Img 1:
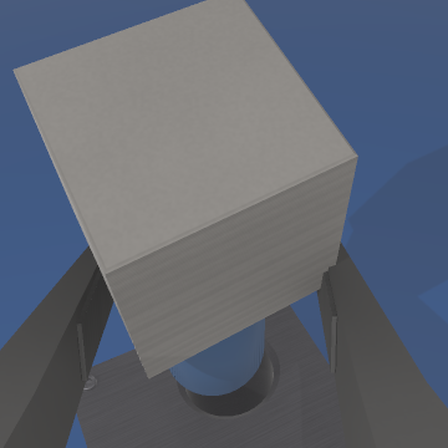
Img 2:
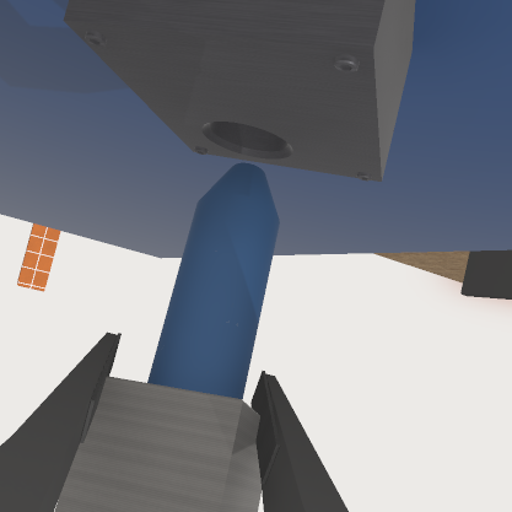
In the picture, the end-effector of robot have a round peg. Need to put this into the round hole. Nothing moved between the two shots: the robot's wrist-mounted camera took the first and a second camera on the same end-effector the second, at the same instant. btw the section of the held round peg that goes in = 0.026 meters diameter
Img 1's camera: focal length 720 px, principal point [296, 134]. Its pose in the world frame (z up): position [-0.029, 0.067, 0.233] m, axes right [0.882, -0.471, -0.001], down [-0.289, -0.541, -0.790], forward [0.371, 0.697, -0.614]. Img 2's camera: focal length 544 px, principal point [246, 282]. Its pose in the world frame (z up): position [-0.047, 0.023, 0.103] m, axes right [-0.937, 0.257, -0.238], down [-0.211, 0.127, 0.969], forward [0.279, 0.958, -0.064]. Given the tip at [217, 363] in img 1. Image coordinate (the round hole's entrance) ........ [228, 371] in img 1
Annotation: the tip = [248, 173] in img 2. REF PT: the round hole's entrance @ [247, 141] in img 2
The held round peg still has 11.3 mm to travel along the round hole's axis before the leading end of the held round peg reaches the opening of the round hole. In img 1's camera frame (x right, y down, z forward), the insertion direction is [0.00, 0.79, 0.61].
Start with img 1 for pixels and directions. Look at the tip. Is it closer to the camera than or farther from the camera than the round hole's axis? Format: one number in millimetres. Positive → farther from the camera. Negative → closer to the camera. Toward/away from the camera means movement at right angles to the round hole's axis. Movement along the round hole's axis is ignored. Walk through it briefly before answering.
Img 1: tip at [217, 363], round hole at [228, 371]
Img 2: tip at [248, 173], round hole at [247, 141]
Let g be the gap along the axis, d the offset away from img 1's camera, and s the offset to the right in img 1
s ≈ -2.9 mm
In img 1 it looks 2.5 mm out along the axis: 0.56 g + 0.83 d + 0.01 s = 2.5
In img 2 it looks 9.3 mm out along the axis: 0.95 g + 0.3 d + 0.01 s = 9.3
Solving: g = 11.3 mm, d = -4.5 mm
Answer: -4.5
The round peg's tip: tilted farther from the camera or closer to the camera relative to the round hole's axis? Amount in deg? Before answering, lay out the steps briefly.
Tip at [217, 363]
50 mm back along its center line: [207, 293]
If it were straight, that would be at [203, 238]
The difference has a component of 48.2 px closer to the camera
At about 3.25 px/mm, that's 48.2 / 3.25 = 14.8 mm
Its back end leans asin(14.8 / 50) = 17° that way, so its tip points farther from the camera
Answer: 17 degrees farther
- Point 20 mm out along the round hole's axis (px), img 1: [224, 329]
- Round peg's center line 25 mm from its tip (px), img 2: [231, 243]
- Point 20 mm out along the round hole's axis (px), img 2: [232, 200]
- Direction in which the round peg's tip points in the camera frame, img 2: [0.21, -0.91, 0.36]
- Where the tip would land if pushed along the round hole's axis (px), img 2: [256, 139]
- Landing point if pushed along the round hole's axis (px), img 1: [220, 386]
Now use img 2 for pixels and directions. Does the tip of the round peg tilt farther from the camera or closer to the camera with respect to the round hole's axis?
Farther
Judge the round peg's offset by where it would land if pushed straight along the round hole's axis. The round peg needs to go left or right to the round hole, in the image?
Left
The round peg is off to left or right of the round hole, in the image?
Right
